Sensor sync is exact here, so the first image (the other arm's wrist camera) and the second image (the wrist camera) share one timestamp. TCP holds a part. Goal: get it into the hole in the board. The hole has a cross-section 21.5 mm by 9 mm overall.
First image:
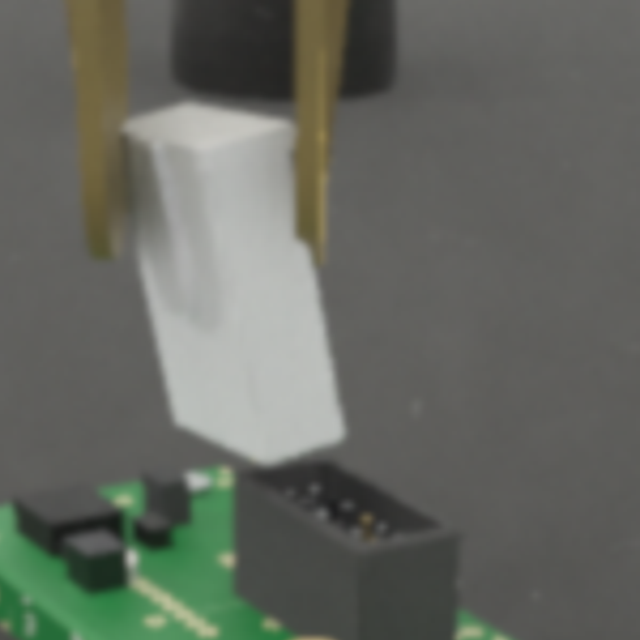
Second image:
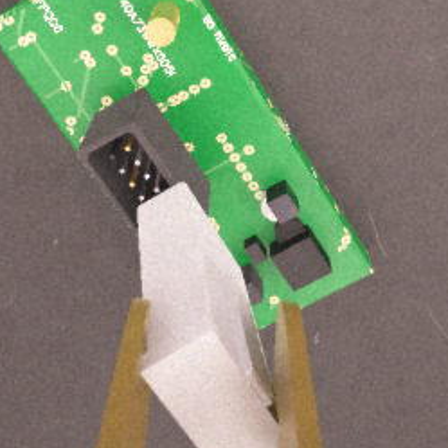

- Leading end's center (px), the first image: (257, 431)
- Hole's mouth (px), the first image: (344, 499)
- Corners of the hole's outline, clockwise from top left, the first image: (245, 473), (325, 458), (447, 526), (364, 544)
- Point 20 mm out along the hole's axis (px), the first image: (347, 287)
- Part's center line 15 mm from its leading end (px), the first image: (225, 276)
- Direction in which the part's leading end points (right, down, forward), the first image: [0.17, 0.87, 0.46]
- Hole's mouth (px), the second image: (143, 193)
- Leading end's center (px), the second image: (190, 240)
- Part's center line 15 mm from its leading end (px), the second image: (204, 316)
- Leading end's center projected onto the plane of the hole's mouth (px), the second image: (192, 220)
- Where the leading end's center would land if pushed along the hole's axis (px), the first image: (257, 479)
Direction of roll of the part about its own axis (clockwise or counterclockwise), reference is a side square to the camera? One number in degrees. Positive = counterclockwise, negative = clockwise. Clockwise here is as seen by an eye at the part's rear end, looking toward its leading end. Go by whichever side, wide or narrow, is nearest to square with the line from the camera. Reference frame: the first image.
22
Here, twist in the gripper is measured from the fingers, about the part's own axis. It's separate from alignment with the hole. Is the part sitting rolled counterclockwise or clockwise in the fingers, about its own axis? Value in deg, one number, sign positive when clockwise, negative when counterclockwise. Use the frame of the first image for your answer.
-29
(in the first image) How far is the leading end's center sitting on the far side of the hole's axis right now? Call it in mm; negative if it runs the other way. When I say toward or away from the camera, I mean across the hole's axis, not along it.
5.2
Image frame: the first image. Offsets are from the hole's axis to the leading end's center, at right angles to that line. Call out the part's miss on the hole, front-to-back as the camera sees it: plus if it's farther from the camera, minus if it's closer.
+5.2 mm
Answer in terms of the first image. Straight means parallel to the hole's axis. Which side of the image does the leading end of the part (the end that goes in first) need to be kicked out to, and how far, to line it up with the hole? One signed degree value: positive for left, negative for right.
11°
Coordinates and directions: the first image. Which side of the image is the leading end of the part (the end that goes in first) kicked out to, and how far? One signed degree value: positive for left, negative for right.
-11°
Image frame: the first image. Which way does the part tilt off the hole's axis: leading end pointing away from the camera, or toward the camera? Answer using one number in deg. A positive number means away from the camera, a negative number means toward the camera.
-1
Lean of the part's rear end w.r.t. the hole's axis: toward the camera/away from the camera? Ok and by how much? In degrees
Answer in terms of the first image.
1° away
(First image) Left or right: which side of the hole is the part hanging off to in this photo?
left
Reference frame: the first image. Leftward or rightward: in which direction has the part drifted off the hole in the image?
Leftward
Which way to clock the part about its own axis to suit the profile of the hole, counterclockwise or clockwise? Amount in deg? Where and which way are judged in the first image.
4° counterclockwise
